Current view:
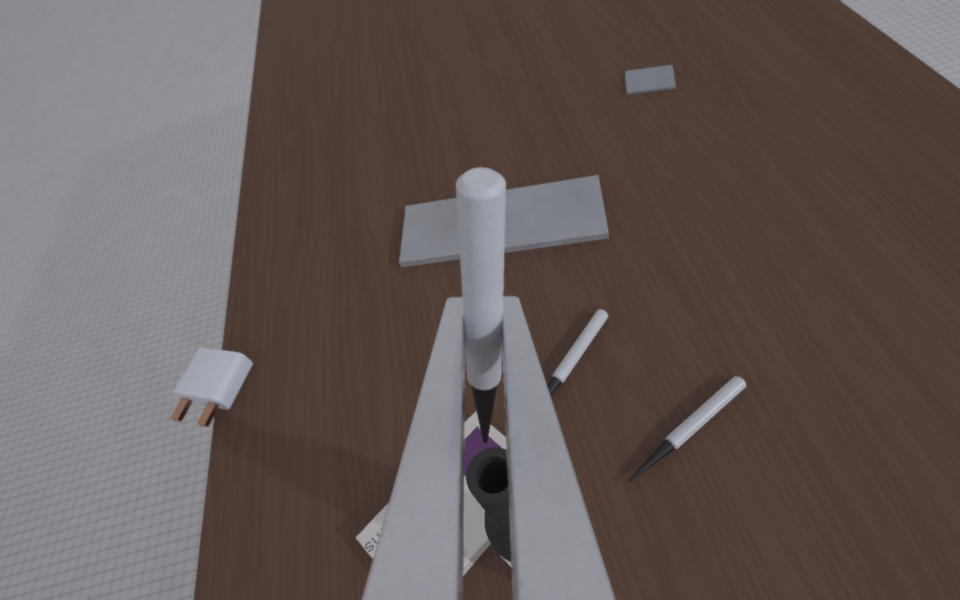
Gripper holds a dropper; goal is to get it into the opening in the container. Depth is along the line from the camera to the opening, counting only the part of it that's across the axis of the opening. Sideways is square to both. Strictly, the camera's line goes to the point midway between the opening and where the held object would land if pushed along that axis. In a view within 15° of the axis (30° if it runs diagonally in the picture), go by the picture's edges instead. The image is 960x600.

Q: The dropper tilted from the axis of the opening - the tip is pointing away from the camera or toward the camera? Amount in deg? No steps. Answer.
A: 0°
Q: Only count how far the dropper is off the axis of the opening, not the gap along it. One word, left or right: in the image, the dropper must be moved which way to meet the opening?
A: left
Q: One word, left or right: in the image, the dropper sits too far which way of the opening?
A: right
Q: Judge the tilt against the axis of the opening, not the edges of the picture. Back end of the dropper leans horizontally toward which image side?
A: Right
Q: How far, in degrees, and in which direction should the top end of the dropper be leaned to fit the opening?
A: 13° to the left
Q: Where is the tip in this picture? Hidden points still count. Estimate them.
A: [485, 440]
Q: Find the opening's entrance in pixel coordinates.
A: [493, 474]
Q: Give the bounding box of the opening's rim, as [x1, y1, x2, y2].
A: [475, 456, 512, 493]
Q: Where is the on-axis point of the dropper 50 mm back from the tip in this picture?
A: [483, 315]
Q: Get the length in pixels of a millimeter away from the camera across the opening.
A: 3.2
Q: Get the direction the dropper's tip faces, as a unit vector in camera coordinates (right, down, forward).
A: [0.02, 0.67, 0.74]
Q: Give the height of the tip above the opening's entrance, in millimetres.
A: 26.2 mm
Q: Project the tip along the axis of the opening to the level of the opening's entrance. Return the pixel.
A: [503, 472]
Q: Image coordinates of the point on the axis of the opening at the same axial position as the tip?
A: [474, 442]
